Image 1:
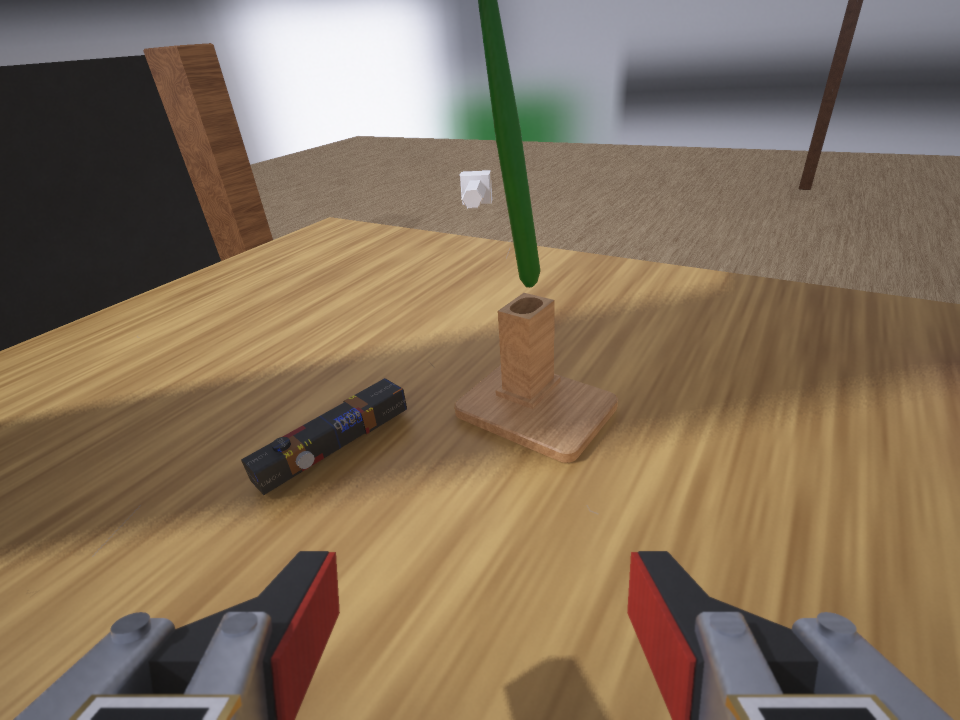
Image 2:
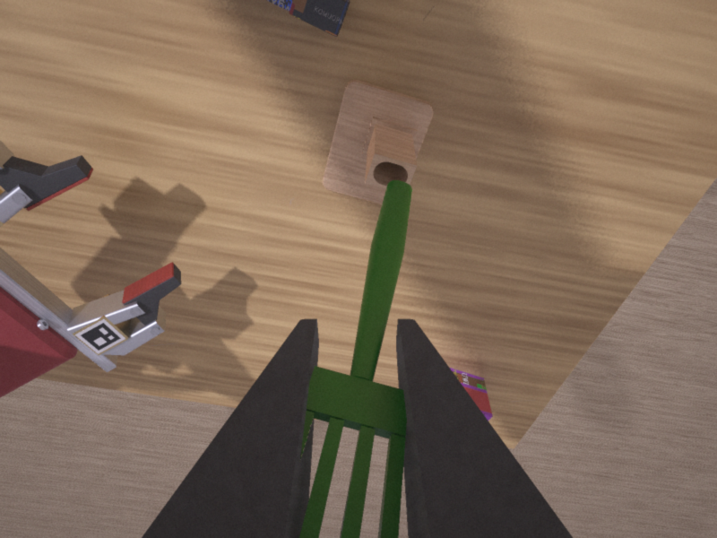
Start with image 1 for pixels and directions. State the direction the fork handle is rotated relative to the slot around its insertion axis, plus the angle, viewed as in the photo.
counterclockwise, 4°

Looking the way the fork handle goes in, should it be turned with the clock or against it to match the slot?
With it

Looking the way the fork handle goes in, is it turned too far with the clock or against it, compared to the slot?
Against it

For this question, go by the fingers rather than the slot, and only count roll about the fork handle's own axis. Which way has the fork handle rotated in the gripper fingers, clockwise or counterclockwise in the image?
Clockwise

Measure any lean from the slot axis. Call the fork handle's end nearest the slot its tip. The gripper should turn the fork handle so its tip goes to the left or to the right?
So the tip goes to the left.

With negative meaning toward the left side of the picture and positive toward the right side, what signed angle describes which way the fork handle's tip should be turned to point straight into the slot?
-7°

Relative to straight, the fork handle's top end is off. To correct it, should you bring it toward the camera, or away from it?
away

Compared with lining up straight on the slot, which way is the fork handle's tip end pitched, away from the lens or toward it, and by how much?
Away from the lens, 4°

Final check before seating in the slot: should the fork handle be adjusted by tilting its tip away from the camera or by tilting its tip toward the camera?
It should be adjusted by tilting its tip 4° toward the camera.

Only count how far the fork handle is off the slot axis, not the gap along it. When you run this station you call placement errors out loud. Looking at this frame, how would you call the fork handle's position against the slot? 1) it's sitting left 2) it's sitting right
2

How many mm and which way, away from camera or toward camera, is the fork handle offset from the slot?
3.4 mm away from the camera.

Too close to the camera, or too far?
Too far.

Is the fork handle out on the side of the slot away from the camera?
Yes
